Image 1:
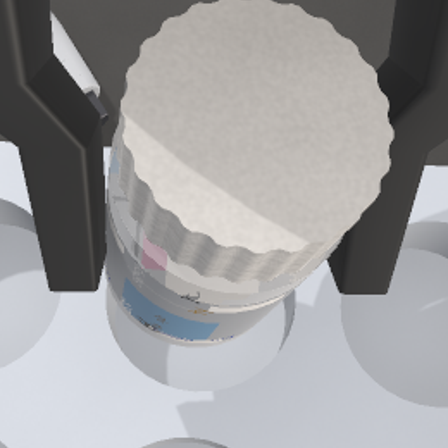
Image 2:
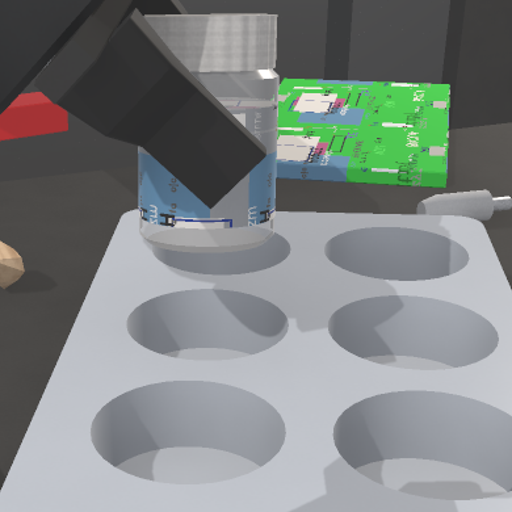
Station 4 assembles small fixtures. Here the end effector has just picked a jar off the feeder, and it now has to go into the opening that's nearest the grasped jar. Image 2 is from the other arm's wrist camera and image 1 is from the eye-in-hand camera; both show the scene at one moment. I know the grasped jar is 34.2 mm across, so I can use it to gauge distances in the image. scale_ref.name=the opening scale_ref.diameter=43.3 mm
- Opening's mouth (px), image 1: [200, 297]
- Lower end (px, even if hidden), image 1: [192, 262]
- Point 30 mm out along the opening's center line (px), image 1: [200, 254]
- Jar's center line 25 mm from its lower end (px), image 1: [215, 214]
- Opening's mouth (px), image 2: [207, 322]
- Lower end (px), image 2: [206, 239]
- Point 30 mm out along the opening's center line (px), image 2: [207, 216]
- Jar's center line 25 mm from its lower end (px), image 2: [207, 139]
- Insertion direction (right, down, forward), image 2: [0.02, 0.88, 0.47]
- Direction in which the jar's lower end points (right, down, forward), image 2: [0.01, 0.95, 0.33]
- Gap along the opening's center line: 24.4 mm
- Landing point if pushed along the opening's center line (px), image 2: [205, 325]
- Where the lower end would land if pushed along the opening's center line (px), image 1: [193, 296]
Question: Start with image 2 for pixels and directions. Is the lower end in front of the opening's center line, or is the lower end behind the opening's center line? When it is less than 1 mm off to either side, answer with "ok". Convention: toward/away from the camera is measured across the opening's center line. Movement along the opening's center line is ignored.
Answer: In front
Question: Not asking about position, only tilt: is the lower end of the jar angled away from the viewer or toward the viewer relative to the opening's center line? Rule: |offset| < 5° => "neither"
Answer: Toward
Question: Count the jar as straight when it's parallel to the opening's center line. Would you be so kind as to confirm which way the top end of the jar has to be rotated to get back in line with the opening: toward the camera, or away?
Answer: Toward
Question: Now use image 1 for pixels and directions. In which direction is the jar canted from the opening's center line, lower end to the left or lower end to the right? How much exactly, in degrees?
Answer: Left, 9°
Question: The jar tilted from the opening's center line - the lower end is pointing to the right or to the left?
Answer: Left
